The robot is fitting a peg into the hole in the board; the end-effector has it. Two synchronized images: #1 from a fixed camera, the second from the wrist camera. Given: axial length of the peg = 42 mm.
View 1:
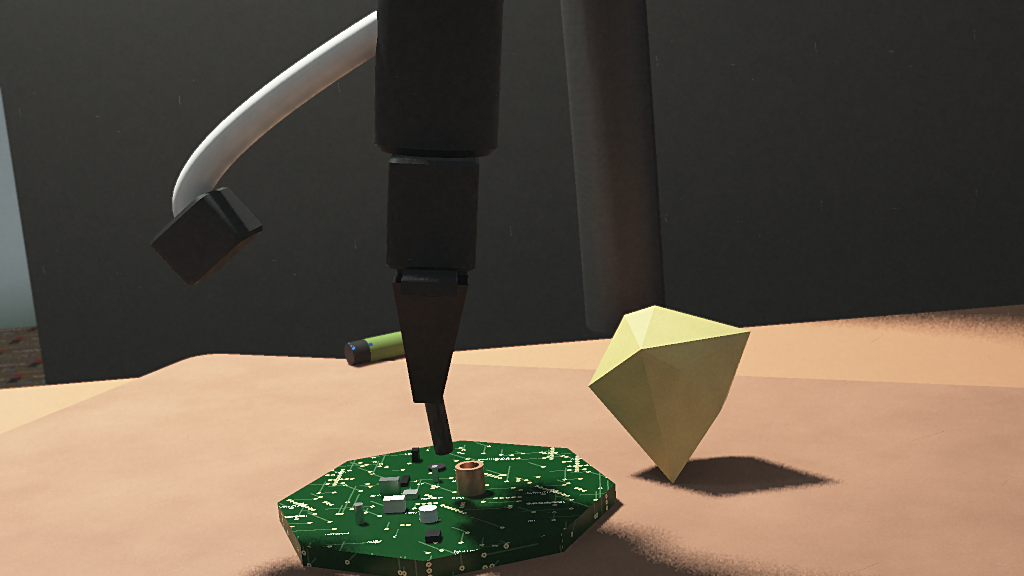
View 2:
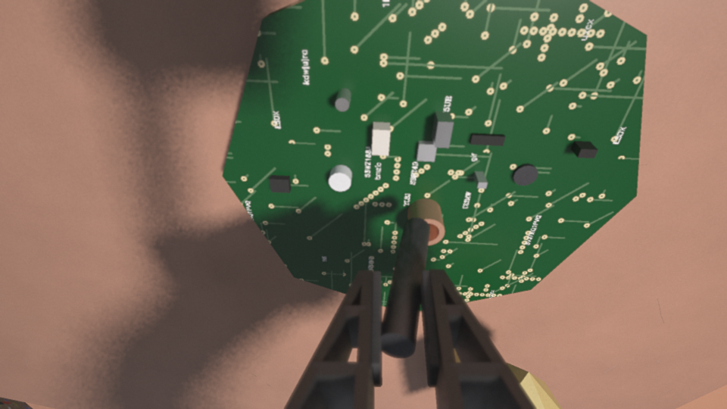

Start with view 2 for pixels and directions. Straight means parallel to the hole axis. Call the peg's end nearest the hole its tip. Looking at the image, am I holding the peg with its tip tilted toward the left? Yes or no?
No
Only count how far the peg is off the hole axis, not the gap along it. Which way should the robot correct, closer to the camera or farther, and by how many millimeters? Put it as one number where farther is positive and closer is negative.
+9.9 mm
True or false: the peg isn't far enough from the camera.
True
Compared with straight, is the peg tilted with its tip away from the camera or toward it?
It's tilted with its tip away from the camera.
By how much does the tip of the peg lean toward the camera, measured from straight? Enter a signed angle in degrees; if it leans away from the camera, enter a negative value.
-6°
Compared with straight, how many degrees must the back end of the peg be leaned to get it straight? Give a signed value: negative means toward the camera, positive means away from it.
+6°
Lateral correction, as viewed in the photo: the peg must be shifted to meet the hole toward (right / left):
Right
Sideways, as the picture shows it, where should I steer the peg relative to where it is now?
Further right
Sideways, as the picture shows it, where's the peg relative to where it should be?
Too far left
